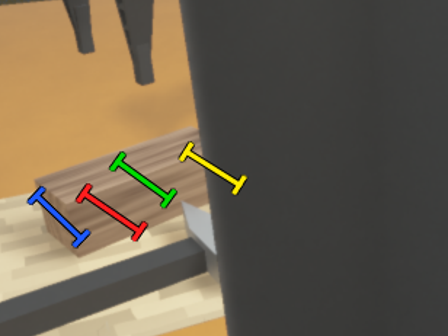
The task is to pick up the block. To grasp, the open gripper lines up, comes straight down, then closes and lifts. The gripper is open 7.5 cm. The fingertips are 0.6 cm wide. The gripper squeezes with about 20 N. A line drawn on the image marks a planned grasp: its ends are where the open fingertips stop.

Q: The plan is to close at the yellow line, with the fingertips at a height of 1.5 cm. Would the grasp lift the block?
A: Yes
